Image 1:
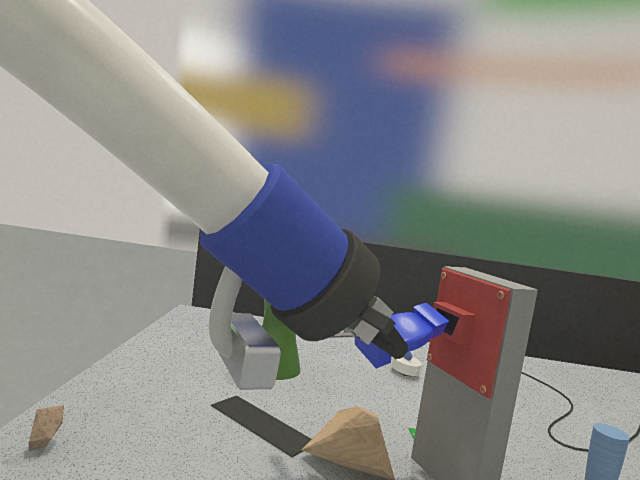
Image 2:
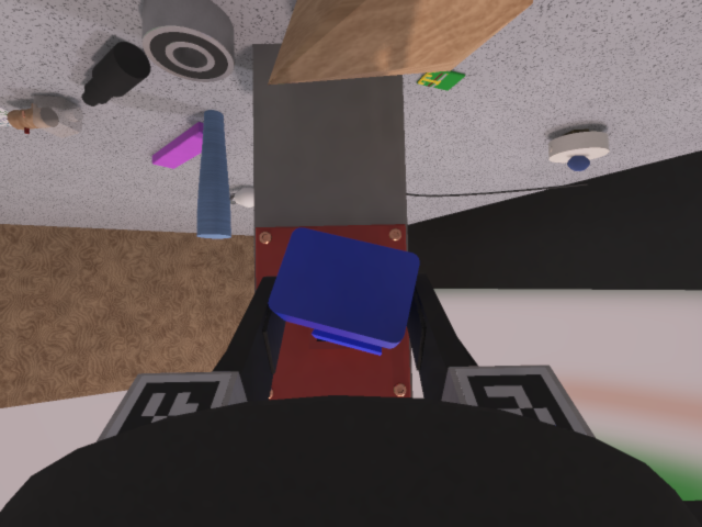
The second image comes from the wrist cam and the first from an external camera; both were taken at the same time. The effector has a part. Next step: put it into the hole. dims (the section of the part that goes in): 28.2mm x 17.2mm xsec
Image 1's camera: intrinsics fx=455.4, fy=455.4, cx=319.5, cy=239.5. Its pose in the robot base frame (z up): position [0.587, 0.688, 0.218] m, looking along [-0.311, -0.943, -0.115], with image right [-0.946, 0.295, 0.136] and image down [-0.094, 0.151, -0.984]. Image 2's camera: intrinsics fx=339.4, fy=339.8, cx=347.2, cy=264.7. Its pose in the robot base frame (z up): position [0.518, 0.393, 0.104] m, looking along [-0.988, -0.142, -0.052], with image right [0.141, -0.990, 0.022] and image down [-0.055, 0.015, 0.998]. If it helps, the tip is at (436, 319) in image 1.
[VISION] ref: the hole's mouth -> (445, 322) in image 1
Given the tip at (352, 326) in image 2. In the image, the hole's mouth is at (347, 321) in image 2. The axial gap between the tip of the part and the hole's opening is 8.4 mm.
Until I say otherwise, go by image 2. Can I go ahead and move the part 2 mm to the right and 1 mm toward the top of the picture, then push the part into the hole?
Not yet. That move goes the wrong way. Tilt the part's rear end 2° to the right and 16° toward the bottom of the picture, pivoting on its tip. Turn it 16° anticlockwise, as seen from its rear end. Shift the part 2 mm to the left and 1 mm toward the top of the picture. Then push it straight in.
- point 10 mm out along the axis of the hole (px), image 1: (436, 322)
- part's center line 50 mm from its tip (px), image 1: (386, 338)
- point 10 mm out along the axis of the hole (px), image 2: (347, 324)
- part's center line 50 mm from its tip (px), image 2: (348, 300)
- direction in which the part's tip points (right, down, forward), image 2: [0.04, 0.33, 0.94]
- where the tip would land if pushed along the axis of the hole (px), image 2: (352, 324)
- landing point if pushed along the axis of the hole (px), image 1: (444, 319)
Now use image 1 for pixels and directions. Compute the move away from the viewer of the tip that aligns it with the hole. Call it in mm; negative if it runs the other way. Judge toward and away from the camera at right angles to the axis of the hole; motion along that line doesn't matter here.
-2
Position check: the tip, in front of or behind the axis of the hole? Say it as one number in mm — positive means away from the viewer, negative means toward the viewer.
2
